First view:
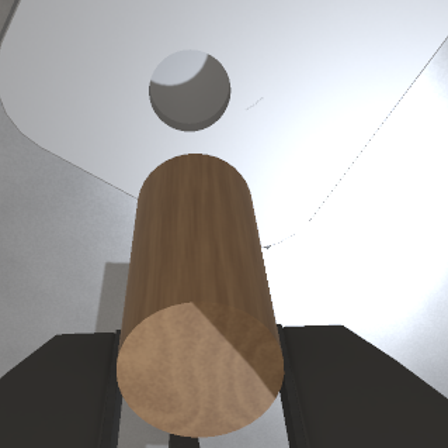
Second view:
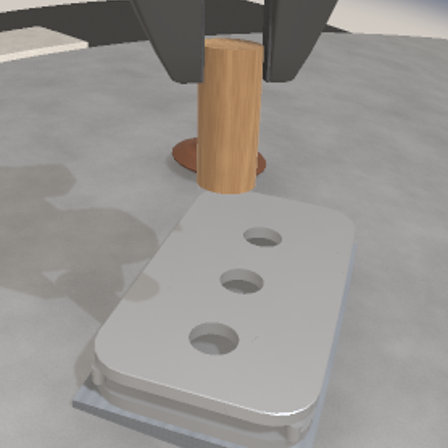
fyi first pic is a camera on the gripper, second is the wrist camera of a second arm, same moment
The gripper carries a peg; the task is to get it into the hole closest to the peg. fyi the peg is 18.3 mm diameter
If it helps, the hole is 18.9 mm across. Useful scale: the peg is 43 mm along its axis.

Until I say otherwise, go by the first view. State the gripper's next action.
It's lined up and straight, so slide it straight in.
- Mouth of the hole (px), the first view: (189,91)
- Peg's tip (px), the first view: (194,208)
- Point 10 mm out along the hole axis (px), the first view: (190,105)
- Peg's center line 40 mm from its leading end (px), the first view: (199,355)
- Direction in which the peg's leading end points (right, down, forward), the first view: [0.01, -0.52, 0.85]
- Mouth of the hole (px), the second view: (213,338)
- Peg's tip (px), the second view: (225,181)
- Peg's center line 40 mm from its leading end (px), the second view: (230,55)
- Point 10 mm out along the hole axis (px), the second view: (215,317)
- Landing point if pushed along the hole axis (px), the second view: (214,338)
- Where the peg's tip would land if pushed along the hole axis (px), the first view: (190,92)
